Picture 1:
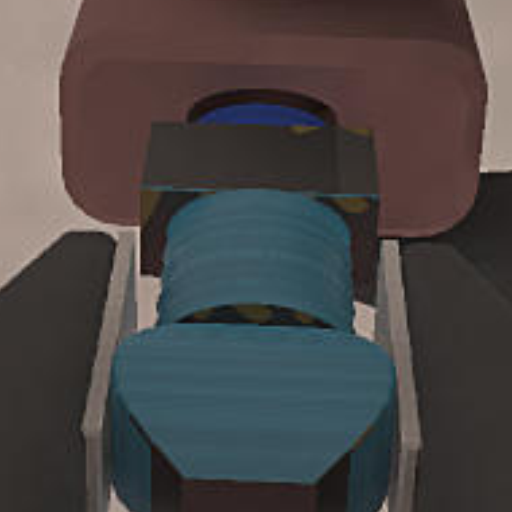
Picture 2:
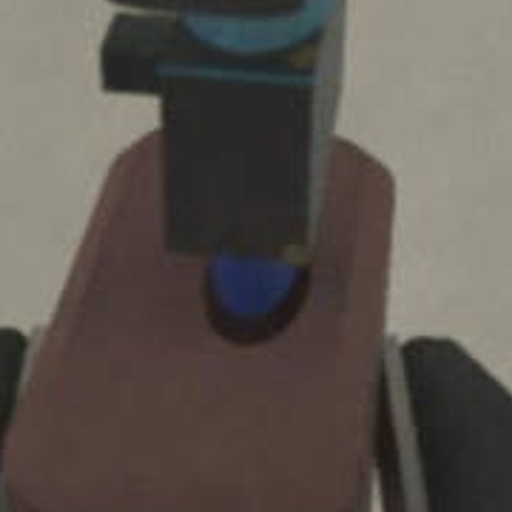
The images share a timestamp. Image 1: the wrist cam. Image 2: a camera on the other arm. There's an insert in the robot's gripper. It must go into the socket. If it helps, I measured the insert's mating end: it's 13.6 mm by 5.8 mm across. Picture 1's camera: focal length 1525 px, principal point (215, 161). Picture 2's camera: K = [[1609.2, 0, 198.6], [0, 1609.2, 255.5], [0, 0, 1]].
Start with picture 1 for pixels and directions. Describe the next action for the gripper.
It's lined up and straight, so slide it straight in.
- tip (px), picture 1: (262, 129)
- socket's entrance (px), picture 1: (262, 122)
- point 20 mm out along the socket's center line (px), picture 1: (258, 223)
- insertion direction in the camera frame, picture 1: [0.04, -0.47, 0.88]
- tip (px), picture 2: (258, 256)
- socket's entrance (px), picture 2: (258, 274)
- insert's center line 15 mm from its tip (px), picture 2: (260, 68)
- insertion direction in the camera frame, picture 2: [0.01, 0.79, 0.61]
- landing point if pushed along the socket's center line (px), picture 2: (258, 274)
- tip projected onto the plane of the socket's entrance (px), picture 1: (262, 122)
